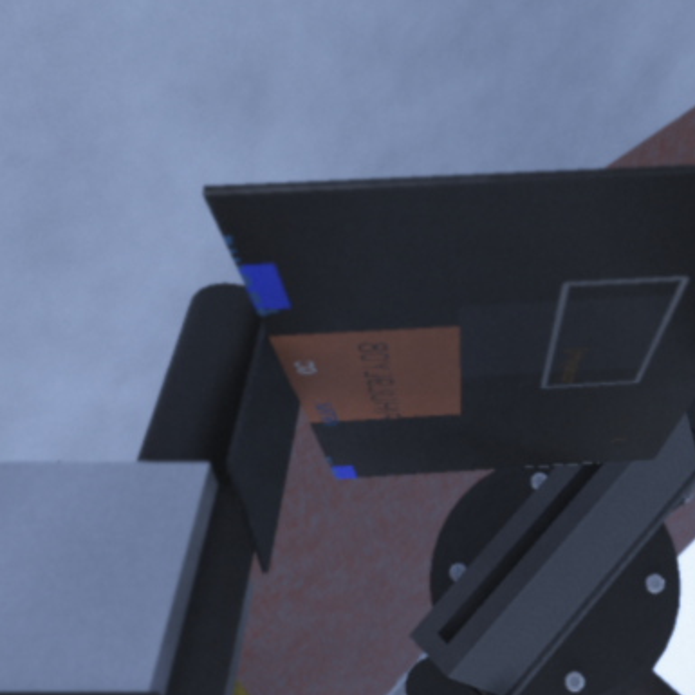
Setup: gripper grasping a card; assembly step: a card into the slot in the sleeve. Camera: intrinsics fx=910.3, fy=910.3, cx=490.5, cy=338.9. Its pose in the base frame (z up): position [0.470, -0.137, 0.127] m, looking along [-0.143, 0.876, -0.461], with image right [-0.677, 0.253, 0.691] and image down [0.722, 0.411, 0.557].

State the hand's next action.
Tilt the card's tail end 18 deg left and 3 deg up in the image, pivoting on its tip. Roll it 42 deg counterclockwise, as seen from its tail end. Move the card 0.005 m right and 0.005 m down in the image. Then guide it straight in.

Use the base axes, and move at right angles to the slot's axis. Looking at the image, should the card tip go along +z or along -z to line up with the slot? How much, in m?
+z, 0.008 m

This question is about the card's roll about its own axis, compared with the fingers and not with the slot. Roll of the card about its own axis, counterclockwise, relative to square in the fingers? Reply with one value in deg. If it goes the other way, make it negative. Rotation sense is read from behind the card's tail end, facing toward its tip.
4

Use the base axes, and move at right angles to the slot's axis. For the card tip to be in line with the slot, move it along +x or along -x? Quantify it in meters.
0.000 m

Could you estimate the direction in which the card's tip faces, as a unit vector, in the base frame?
[0.19, 0.96, -0.21]

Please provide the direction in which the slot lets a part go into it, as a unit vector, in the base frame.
[0.00, 1.00, 0.04]

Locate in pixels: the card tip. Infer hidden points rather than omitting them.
(496, 467)

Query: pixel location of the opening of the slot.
(547, 517)

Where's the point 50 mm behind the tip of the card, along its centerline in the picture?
(510, 348)

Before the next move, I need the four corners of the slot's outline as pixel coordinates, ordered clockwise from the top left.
(642, 397), (654, 405), (447, 644), (436, 633)

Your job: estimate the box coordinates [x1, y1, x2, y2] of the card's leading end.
[344, 455, 646, 479]

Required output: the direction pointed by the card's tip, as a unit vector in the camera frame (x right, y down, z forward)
[-0.03, 0.41, 0.91]

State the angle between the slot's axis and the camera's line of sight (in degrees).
20 deg

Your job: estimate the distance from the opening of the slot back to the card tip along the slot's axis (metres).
0.014 m

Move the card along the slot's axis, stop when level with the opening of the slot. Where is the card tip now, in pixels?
(517, 491)

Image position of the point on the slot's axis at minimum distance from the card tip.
(528, 494)
